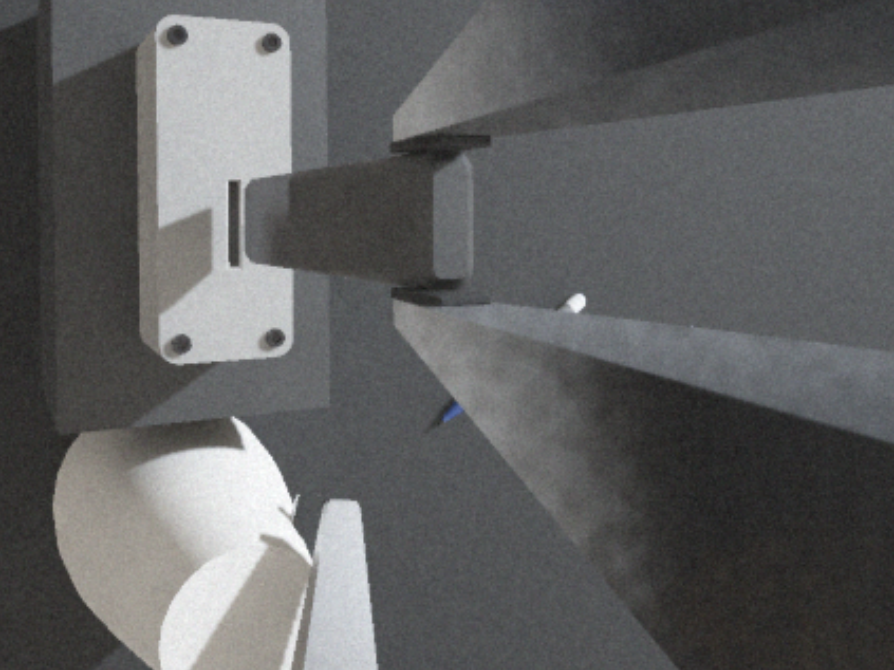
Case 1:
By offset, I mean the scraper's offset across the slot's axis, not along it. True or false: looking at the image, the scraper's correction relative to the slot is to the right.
False

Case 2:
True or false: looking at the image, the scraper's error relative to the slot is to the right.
True

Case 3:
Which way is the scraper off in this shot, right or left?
It's off to the right.

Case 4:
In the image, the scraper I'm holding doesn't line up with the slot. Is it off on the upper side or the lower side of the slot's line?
upper
